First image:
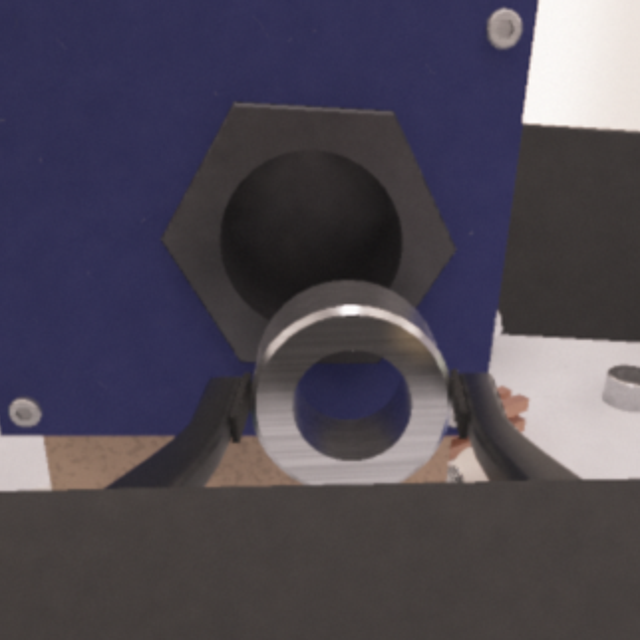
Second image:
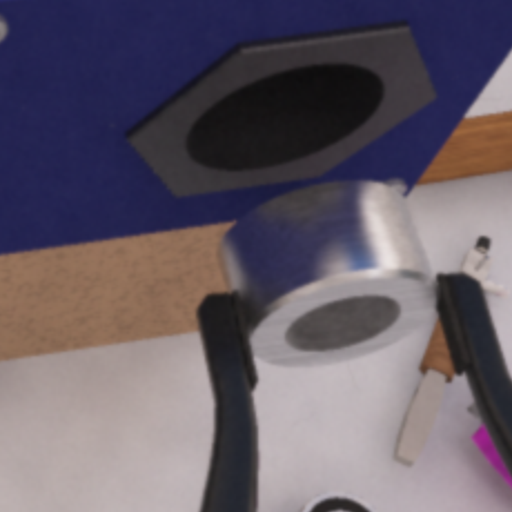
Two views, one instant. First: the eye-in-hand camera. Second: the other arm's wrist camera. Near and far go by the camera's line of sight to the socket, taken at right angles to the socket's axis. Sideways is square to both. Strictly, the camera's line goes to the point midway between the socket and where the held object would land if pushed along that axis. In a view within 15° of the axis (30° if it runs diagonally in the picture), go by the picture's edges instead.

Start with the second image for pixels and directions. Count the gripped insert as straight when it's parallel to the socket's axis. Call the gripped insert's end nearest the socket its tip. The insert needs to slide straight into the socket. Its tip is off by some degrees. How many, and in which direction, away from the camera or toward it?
5 degrees, away from the camera.
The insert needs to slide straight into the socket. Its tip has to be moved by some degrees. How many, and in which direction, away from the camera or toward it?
5 degrees, toward the camera.
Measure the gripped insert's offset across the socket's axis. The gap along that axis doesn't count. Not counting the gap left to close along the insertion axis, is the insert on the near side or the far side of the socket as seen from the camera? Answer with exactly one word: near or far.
far
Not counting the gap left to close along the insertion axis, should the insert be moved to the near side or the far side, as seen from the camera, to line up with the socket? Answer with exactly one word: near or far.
near
